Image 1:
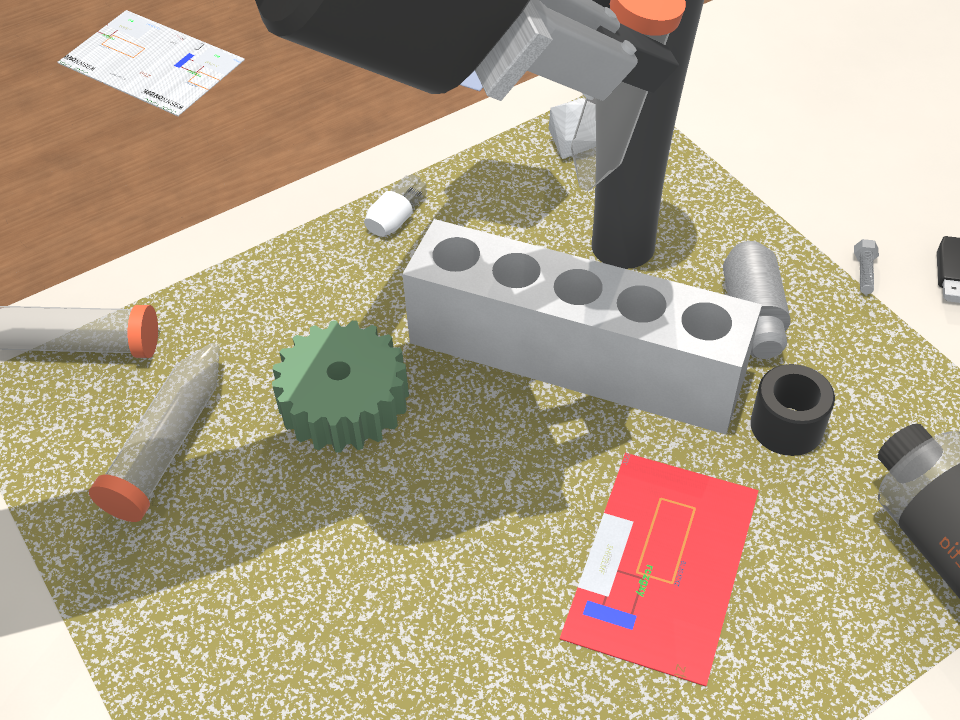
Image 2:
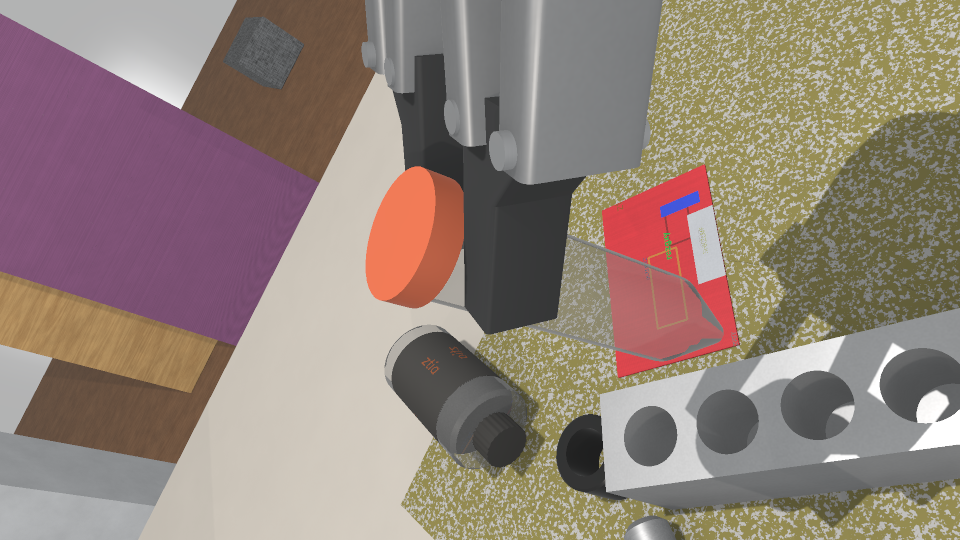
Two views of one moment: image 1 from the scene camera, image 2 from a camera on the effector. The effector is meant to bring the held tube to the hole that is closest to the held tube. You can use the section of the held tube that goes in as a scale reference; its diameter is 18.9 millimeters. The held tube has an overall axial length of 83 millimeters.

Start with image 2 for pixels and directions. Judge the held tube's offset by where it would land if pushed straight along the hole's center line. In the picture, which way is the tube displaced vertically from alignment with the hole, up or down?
Up
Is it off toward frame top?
Yes
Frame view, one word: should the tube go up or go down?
down
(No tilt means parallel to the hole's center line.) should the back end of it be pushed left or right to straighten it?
right
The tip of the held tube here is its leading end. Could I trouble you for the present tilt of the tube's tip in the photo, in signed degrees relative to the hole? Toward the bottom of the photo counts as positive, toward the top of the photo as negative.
-2.6°
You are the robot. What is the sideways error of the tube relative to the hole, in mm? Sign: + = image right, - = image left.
-1.4 mm
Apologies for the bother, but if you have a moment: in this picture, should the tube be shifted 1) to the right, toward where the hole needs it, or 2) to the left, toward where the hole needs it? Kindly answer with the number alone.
1
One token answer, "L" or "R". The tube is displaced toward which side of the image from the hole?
L
